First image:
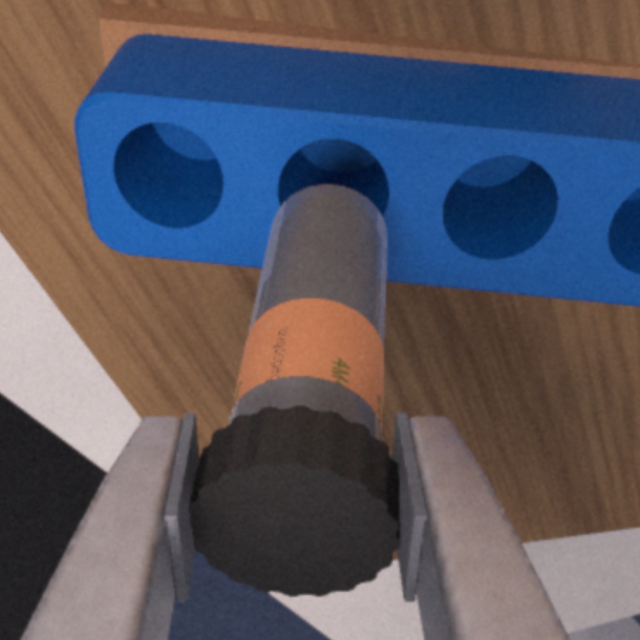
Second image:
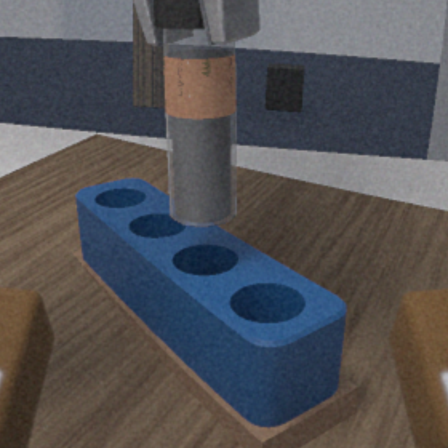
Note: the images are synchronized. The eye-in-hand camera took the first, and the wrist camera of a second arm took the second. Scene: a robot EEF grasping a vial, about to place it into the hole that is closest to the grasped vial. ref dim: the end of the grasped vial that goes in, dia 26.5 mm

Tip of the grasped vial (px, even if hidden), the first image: (328, 237)
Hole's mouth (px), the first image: (333, 194)
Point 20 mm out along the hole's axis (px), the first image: (327, 237)
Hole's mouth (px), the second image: (205, 259)
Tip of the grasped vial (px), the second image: (203, 214)
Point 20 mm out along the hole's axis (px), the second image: (204, 215)
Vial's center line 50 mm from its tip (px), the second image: (200, 91)
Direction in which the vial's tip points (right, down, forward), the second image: [0.01, 0.97, 0.23]
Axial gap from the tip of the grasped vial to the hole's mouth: 2.0 cm
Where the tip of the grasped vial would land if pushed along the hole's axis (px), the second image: (204, 258)
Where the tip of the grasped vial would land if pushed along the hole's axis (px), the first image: (334, 194)
